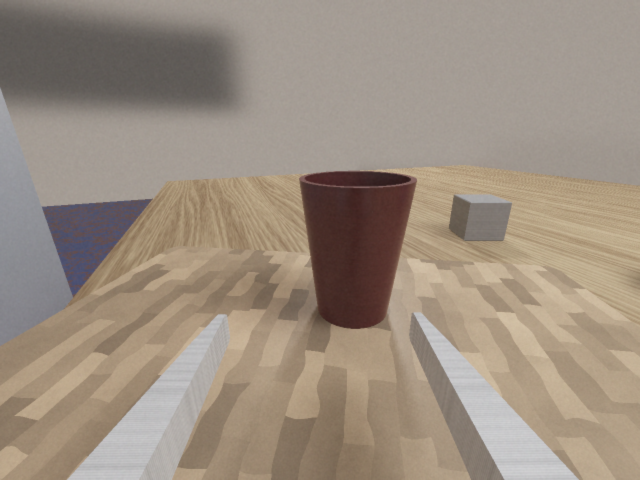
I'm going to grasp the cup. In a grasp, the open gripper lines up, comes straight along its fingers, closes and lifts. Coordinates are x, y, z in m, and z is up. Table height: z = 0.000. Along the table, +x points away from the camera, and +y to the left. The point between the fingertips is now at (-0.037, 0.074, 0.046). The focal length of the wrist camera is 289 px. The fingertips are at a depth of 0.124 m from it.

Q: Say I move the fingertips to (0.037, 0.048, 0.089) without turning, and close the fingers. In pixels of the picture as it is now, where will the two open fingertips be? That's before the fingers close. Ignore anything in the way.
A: (298, 193) and (424, 192)

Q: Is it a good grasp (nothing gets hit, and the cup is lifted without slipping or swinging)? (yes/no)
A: yes

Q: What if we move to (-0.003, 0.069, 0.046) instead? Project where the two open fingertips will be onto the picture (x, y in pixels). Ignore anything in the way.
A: (257, 286) and (402, 285)
